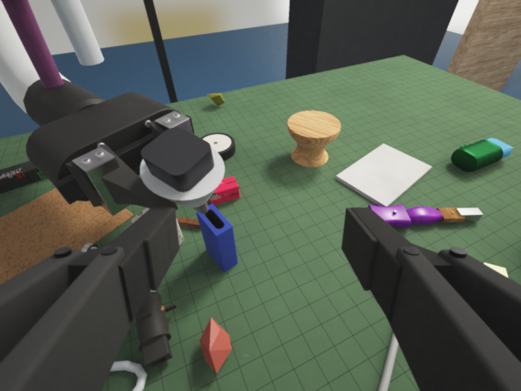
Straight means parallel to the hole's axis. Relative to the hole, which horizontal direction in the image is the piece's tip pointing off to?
Right
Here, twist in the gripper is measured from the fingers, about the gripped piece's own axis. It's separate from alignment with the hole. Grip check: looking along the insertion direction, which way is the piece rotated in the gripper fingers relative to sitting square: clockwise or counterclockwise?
Counterclockwise
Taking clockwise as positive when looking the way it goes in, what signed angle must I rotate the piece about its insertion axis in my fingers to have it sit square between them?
4.4°
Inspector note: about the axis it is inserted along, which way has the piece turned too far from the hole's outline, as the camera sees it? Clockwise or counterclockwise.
counterclockwise
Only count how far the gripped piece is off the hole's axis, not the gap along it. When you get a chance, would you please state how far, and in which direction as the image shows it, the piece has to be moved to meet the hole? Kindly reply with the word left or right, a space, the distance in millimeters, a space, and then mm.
right 9.5 mm
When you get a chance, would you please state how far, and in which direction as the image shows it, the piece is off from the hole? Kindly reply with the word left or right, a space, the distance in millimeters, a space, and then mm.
left 9.5 mm
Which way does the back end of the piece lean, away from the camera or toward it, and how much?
Toward the camera, 9.4 degrees.
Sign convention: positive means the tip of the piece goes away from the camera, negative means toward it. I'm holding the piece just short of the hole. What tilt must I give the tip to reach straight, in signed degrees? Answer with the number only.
-9.4
